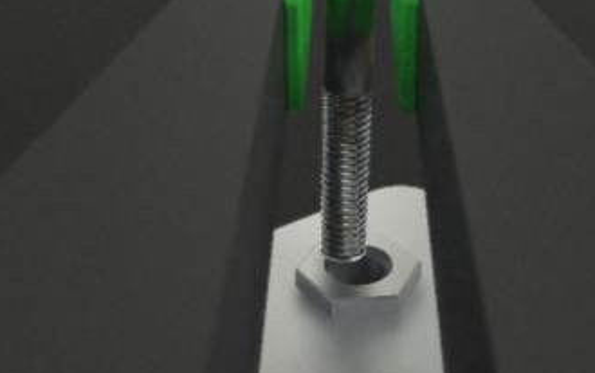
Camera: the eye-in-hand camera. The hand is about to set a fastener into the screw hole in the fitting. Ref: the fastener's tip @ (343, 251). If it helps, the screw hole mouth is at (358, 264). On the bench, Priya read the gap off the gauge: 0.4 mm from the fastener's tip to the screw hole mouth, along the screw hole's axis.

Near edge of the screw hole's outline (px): (358, 280)
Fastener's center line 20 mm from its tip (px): (346, 141)
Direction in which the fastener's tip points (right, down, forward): [-0.03, 0.97, 0.25]
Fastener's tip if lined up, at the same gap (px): (358, 261)
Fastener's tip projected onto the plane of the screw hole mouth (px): (343, 253)
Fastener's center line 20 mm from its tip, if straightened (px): (342, 145)
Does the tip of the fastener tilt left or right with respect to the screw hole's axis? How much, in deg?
1.6° left
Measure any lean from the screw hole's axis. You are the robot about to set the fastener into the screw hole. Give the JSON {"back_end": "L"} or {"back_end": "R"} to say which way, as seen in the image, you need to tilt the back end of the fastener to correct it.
{"back_end": "L"}
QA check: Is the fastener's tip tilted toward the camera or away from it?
The tip is tilted 4.2° toward the camera.
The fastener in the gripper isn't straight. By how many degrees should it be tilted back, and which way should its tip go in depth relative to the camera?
4.2°, tip away from the camera
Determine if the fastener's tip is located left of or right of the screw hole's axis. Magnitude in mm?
2.6 mm left
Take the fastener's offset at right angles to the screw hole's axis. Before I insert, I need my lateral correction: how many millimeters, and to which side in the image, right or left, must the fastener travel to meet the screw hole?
2.6 mm, right
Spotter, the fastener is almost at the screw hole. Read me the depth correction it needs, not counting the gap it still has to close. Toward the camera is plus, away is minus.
+2.9 mm
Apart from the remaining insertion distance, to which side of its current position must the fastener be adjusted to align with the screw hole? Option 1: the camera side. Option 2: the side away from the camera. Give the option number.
1
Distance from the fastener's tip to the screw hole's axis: 3.9 mm
